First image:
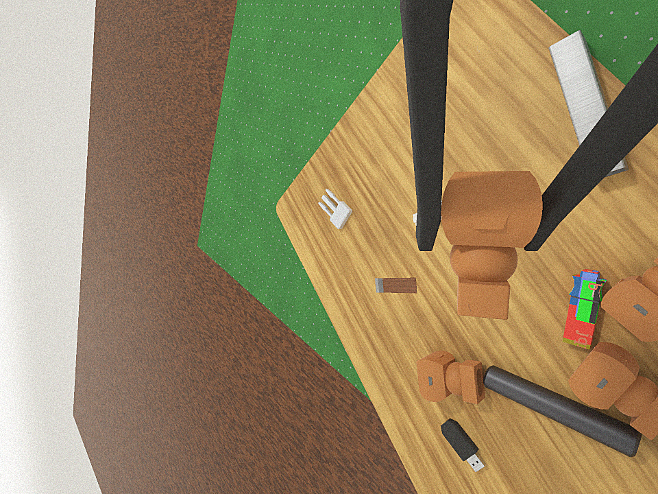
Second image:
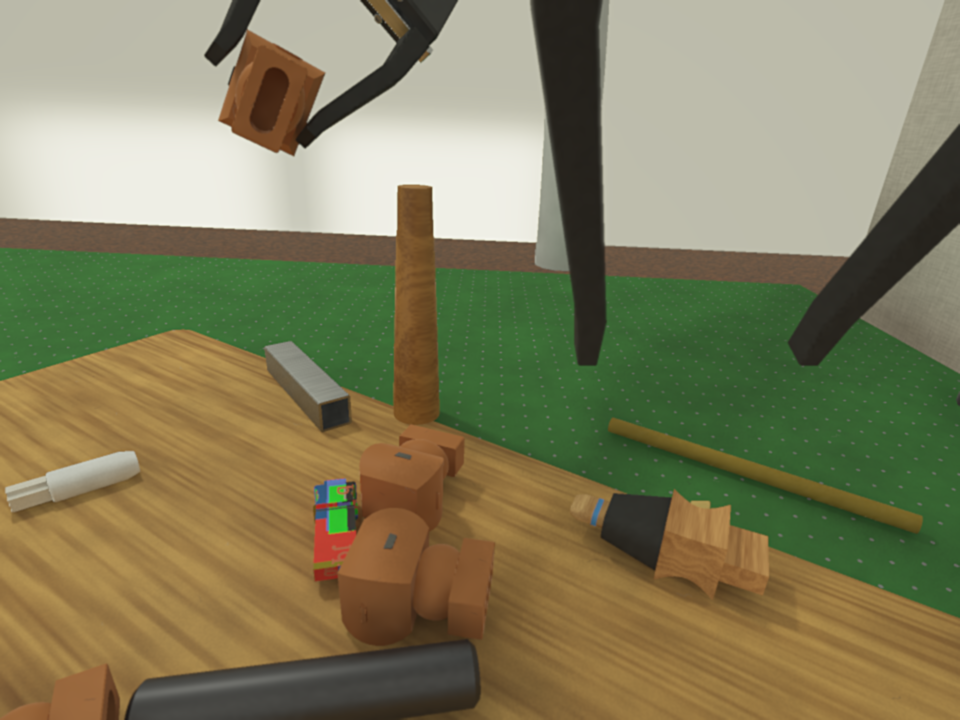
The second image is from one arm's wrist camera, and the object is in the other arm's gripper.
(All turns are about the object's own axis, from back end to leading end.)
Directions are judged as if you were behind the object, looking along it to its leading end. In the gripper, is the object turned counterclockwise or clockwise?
clockwise
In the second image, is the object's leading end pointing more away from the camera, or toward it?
toward
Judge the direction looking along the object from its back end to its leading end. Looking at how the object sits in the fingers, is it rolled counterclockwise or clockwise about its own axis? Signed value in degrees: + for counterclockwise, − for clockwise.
-19
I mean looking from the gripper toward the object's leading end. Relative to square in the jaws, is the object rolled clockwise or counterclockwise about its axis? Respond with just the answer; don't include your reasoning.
clockwise
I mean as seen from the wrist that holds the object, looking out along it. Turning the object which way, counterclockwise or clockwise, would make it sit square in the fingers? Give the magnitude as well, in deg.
counterclockwise, 19°
